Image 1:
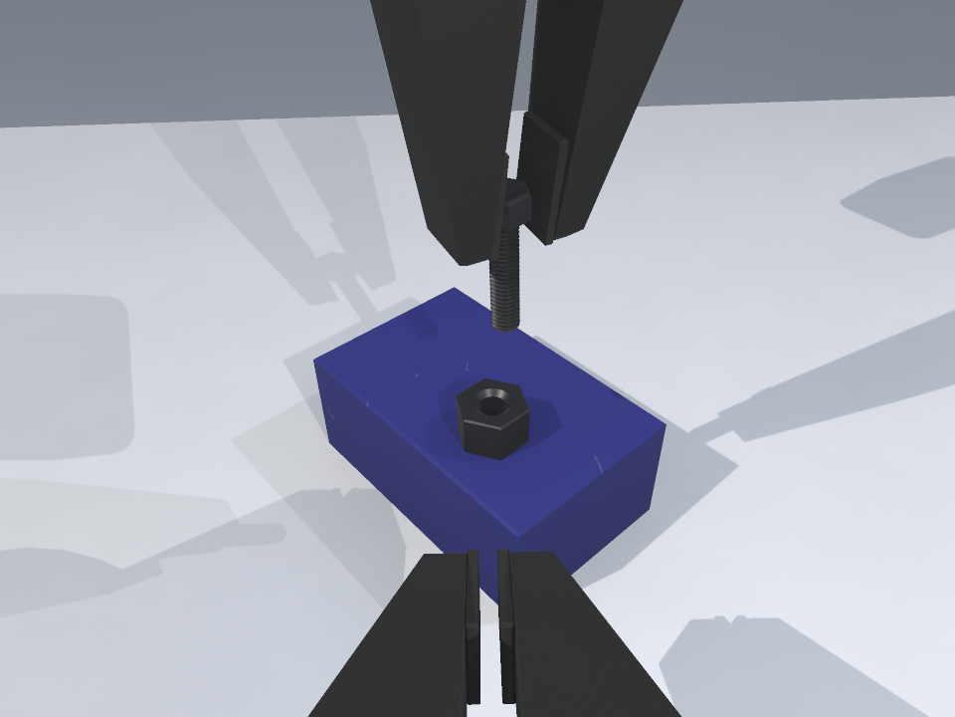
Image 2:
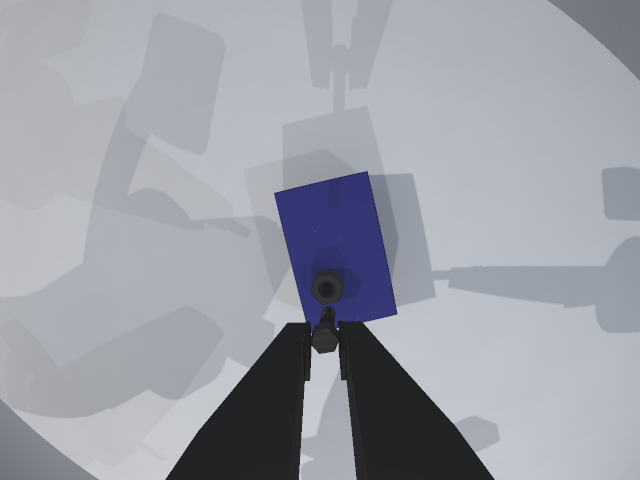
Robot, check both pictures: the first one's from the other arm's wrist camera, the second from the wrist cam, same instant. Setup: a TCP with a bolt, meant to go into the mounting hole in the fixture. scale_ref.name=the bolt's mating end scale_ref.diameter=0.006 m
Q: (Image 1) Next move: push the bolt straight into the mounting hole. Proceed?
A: No. Move the bolt 2.7 mm left and 2.5 mm farther from the camera. Then slide it straight in.
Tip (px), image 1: (505, 323)
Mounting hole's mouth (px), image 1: (492, 401)
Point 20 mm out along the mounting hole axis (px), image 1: (492, 332)
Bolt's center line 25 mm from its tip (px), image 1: (503, 217)
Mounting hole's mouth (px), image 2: (327, 289)
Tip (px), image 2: (328, 312)
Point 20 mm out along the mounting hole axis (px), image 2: (326, 301)
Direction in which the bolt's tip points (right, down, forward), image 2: [0.07, -0.12, 0.99]
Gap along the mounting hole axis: 24.3 mm
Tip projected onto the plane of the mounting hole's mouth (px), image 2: (329, 296)
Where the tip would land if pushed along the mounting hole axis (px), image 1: (504, 409)
